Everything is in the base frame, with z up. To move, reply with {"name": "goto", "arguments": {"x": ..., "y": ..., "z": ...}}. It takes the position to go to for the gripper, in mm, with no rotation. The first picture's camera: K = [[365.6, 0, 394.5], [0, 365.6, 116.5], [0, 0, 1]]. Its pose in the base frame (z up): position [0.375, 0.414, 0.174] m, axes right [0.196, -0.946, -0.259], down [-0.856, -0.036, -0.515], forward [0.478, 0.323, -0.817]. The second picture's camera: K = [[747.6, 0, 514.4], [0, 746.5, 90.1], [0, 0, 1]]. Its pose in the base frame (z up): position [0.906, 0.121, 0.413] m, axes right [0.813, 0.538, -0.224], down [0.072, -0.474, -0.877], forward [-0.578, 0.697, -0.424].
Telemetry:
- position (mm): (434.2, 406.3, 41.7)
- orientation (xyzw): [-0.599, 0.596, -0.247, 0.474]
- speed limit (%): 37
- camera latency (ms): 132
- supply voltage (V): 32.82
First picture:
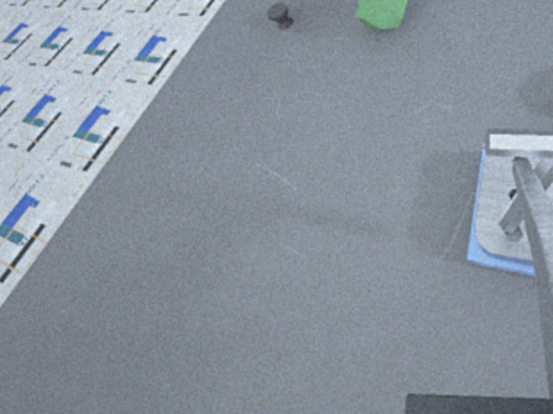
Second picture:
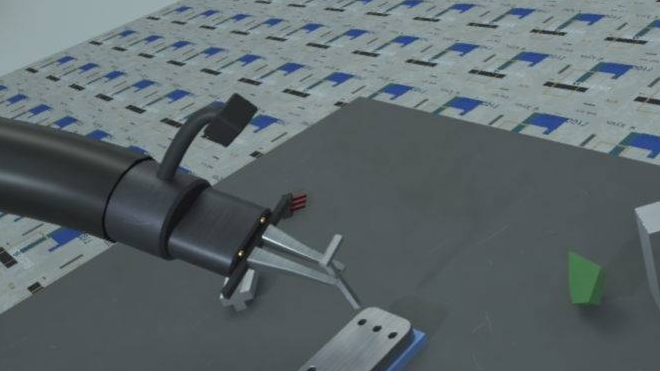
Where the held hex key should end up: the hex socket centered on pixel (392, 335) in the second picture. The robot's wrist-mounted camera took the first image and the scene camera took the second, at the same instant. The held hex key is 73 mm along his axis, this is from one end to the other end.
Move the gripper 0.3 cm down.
{"name": "goto", "arguments": {"x": 434.2, "y": 406.3, "z": 38.7}}
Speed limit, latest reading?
37%
